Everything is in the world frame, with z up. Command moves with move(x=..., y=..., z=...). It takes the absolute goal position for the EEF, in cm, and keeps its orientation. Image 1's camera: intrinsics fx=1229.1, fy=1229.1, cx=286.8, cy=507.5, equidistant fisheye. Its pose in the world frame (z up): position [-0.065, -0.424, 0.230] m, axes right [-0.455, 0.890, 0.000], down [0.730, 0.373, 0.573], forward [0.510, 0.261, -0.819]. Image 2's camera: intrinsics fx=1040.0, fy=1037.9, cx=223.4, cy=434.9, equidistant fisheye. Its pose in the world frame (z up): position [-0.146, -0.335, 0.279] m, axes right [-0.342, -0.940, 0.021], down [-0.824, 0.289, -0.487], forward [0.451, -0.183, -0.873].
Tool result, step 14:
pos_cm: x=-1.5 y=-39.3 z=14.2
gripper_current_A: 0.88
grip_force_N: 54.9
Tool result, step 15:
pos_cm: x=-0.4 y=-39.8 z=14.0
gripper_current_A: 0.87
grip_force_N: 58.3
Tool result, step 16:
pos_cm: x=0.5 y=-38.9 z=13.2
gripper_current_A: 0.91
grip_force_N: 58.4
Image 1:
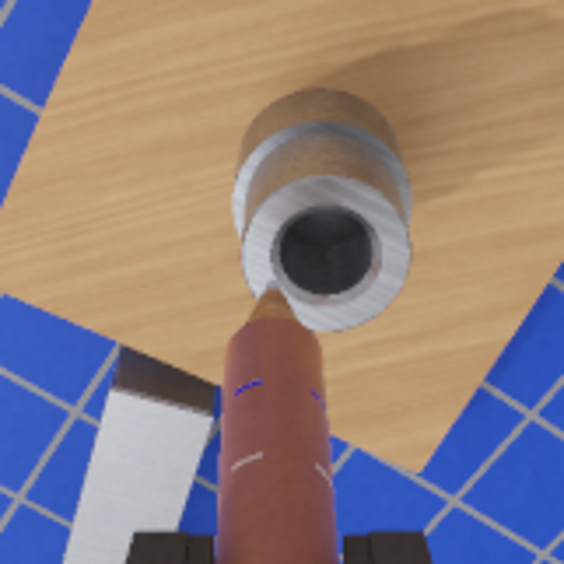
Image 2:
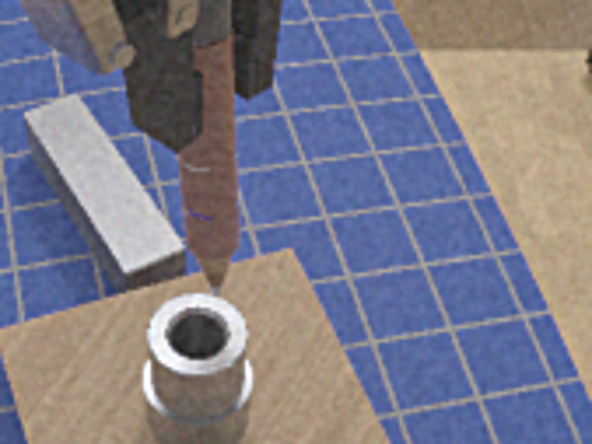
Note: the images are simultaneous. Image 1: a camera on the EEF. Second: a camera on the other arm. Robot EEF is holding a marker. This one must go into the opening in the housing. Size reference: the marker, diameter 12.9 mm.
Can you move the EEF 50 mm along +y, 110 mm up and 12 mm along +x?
move(x=1.7, y=-33.9, z=24.2)
